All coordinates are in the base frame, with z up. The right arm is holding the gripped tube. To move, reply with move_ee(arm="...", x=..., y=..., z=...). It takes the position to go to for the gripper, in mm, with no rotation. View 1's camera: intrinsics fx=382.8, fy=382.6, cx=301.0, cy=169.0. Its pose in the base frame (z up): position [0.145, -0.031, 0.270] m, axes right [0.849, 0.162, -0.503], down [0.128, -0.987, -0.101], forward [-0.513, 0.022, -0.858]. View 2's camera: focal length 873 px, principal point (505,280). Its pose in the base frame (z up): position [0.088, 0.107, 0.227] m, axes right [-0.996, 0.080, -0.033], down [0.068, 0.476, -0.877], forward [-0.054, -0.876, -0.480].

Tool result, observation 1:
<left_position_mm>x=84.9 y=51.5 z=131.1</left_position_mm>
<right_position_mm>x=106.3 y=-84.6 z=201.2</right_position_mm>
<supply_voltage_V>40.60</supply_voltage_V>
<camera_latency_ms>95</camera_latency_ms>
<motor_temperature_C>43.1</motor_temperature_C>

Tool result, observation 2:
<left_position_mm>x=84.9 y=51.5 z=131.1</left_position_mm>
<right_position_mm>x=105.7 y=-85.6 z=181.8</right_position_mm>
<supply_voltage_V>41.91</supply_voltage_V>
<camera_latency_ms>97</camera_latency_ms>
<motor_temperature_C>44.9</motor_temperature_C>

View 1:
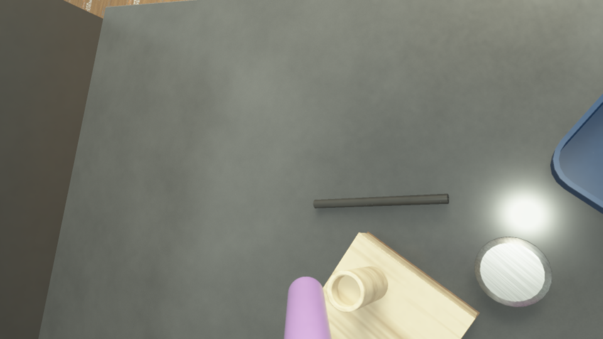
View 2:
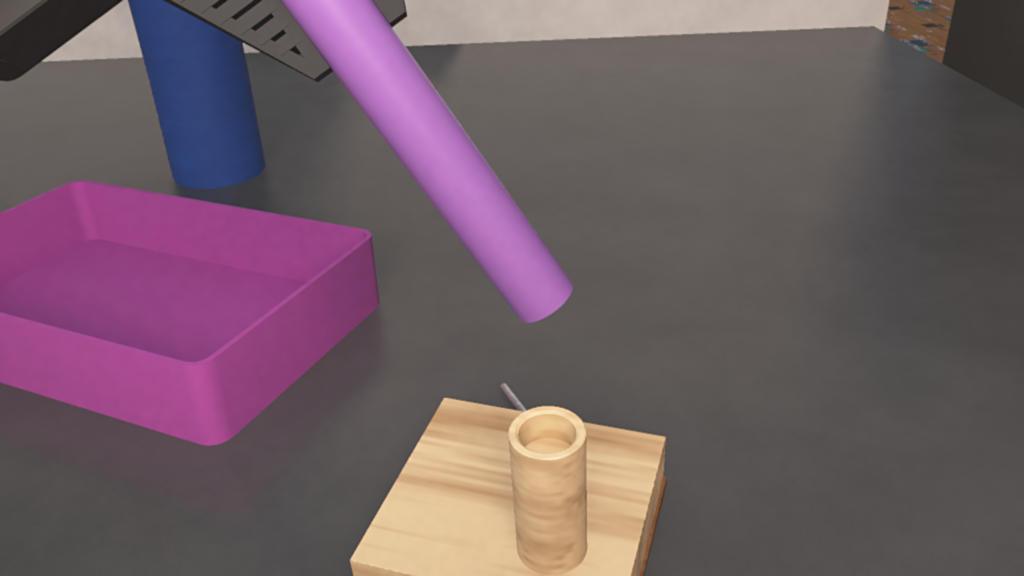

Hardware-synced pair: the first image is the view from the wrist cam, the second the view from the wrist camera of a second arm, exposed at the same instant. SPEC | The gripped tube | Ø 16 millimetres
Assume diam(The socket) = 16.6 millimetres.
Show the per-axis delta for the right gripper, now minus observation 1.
x=-0.6 y=-1.0 z=-19.4

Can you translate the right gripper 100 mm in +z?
move_ee(arm="right", x=105.7, y=-85.6, z=281.8)

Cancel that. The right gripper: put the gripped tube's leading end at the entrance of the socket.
move_ee(arm="right", x=104.9, y=-92.6, z=135.0)
